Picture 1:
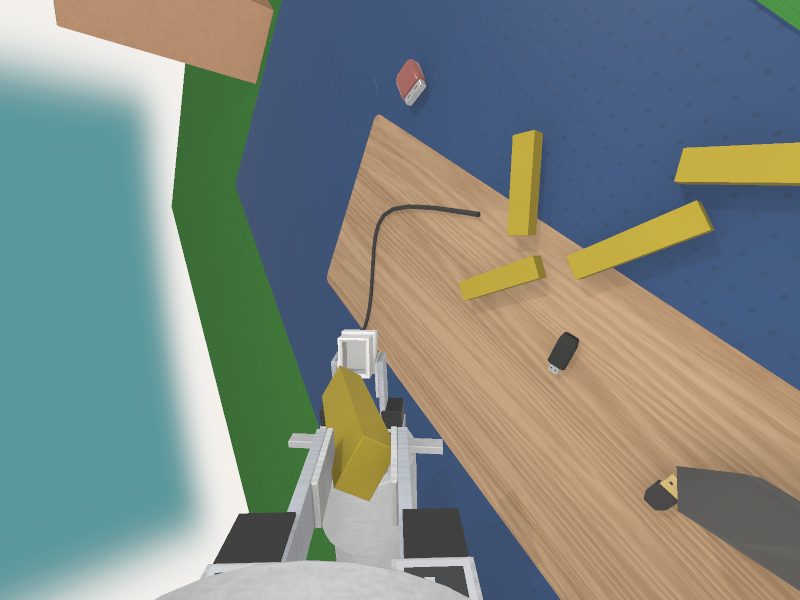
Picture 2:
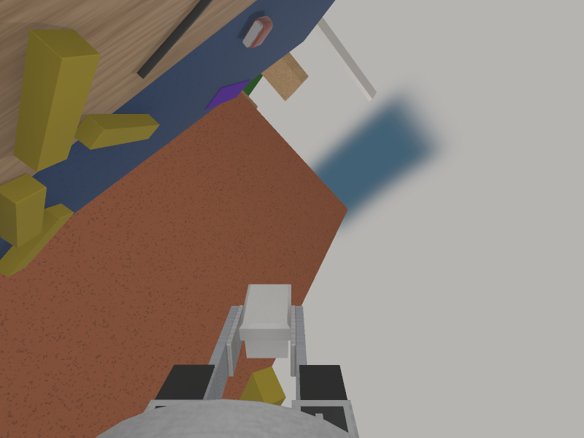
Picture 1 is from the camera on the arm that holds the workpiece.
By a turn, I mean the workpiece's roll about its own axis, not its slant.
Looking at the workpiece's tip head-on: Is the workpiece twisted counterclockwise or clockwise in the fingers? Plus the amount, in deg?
counterclockwise, 32°

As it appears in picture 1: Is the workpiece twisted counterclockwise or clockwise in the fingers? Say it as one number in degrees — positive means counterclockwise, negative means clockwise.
-32

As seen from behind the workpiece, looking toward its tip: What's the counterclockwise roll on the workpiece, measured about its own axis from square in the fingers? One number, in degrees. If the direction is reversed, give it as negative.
-32
